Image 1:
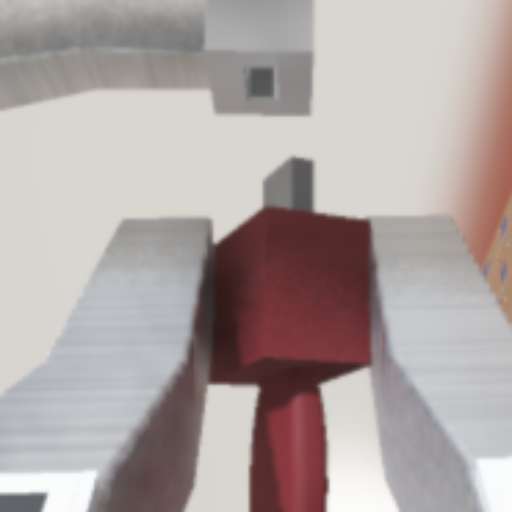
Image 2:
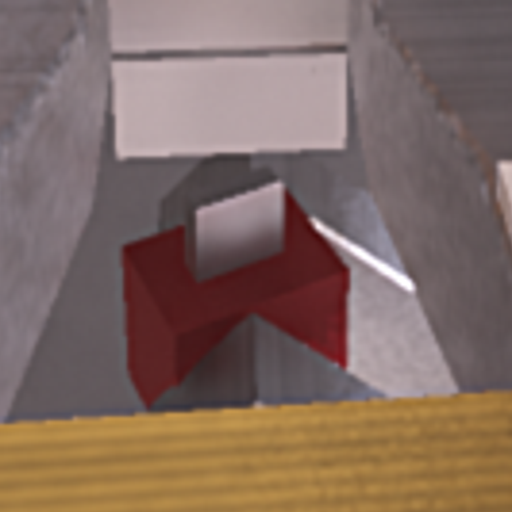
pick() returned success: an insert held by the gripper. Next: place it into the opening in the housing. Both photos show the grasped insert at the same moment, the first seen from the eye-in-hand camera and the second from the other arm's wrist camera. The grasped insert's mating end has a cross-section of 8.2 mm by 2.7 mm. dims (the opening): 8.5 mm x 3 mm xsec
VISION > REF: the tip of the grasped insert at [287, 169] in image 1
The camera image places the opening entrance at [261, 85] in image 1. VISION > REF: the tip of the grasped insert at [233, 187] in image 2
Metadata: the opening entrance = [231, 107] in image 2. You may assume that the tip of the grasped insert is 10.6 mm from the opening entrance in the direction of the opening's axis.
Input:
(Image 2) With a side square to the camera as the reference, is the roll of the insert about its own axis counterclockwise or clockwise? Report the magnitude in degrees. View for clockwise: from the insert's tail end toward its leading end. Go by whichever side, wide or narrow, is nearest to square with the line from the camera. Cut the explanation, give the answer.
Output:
Clockwise, 24°
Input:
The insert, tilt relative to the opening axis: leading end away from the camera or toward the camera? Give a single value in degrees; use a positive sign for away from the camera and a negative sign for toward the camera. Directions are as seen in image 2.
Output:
-1
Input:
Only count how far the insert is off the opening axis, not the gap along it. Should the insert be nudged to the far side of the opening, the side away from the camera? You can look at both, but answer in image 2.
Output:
No
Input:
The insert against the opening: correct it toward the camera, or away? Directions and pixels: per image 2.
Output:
toward the camera
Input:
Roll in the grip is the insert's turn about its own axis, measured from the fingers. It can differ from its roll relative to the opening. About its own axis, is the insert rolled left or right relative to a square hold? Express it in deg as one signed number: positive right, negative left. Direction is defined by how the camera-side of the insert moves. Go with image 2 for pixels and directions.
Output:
24
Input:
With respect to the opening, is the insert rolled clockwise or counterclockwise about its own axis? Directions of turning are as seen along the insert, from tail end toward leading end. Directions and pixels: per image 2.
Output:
Clockwise
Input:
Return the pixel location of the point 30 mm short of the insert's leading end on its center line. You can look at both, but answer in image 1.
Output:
[287, 440]
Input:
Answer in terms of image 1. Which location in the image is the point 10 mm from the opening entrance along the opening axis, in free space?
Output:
[259, 164]
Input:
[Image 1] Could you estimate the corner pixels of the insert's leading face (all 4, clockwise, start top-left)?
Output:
[263, 178], [291, 156], [312, 159], [284, 181]
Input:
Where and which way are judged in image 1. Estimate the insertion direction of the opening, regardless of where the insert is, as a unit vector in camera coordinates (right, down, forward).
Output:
[-0.03, -0.93, 0.37]
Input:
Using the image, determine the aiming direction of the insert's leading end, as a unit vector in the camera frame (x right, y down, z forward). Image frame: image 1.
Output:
[-0.03, -0.93, 0.37]
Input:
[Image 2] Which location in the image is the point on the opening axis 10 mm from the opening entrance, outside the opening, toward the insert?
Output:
[232, 205]
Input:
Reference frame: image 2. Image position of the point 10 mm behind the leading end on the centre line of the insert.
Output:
[235, 277]
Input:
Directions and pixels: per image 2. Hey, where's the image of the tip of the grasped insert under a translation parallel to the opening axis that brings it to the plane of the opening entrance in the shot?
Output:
[232, 84]
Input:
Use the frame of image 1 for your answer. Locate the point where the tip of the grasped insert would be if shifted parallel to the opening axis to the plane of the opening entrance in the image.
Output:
[288, 85]
